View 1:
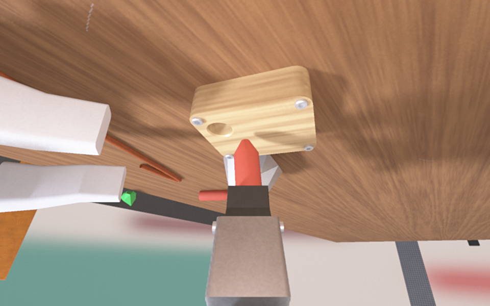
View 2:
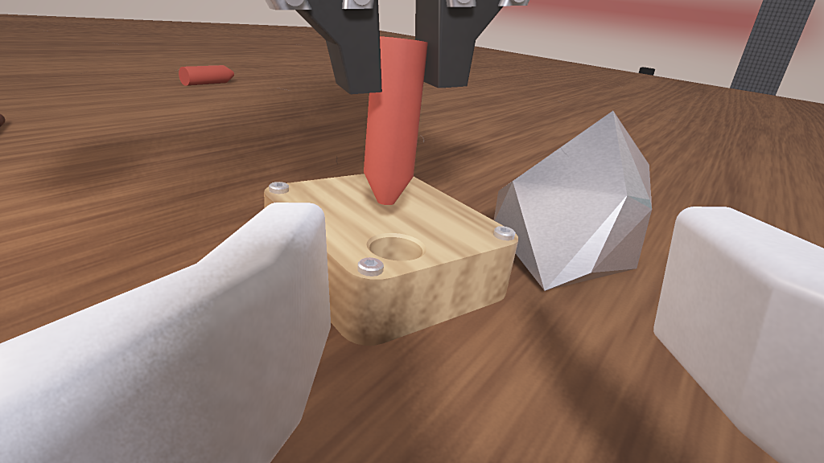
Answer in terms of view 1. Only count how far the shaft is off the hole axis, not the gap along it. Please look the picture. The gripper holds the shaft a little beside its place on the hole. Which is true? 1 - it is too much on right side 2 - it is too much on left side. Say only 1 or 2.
1
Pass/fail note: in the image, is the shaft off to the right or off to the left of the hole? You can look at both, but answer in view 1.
Off to the right
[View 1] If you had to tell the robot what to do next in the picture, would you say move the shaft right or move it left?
I'd say move it left.
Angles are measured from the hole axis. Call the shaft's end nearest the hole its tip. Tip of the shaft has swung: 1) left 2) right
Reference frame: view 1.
1
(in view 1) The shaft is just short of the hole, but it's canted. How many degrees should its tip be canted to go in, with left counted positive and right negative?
-6°
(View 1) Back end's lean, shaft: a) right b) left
a
